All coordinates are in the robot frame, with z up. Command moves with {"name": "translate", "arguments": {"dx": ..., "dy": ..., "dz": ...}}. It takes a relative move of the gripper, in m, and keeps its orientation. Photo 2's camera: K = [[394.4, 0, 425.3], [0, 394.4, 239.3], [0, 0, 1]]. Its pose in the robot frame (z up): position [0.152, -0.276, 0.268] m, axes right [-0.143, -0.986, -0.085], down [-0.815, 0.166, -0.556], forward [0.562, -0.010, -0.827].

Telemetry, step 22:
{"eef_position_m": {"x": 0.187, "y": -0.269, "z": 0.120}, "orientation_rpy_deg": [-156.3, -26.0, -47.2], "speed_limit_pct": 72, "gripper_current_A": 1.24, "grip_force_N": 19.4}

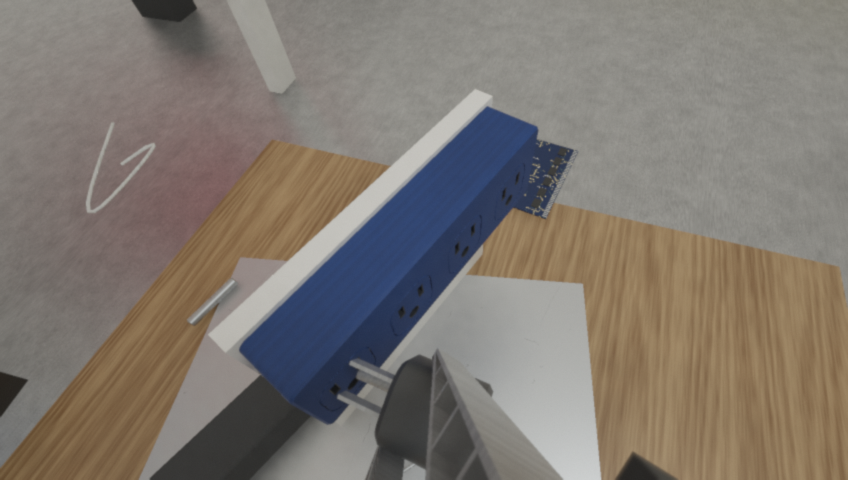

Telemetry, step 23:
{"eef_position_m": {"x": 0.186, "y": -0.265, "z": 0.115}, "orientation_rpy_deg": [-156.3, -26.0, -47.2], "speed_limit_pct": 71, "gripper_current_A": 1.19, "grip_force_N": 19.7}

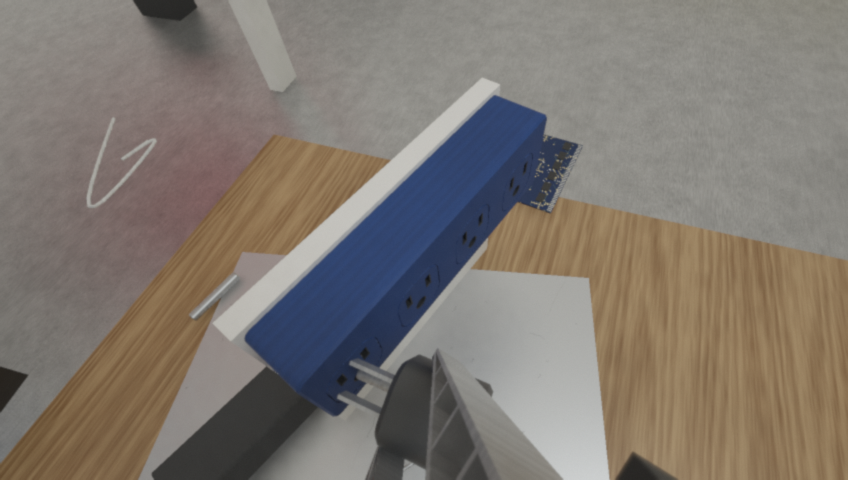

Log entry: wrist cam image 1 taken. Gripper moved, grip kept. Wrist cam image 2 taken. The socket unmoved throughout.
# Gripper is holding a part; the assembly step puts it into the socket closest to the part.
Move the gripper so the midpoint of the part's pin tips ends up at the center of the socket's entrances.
{"name": "translate", "arguments": {"dx": 0.003, "dy": -0.001, "dz": -0.004}}

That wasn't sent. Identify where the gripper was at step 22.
{"x": 0.187, "y": -0.269, "z": 0.120}
